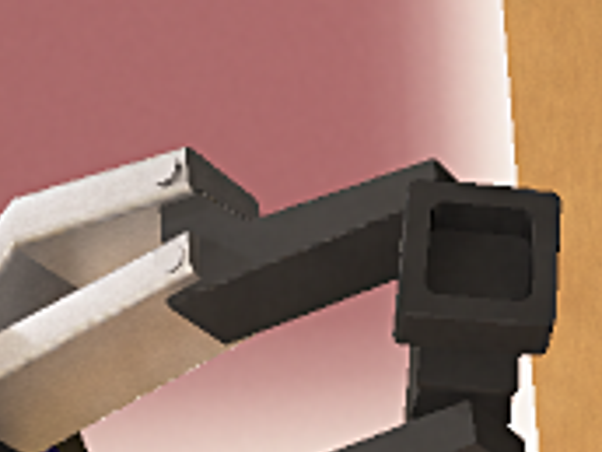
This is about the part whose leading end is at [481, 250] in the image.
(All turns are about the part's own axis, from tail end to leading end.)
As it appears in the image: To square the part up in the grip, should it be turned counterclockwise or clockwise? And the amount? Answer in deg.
counterclockwise, 11°

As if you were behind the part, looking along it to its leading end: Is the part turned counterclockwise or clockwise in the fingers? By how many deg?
counterclockwise, 11°

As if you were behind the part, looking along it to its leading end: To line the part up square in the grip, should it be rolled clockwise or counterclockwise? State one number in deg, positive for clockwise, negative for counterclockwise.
11
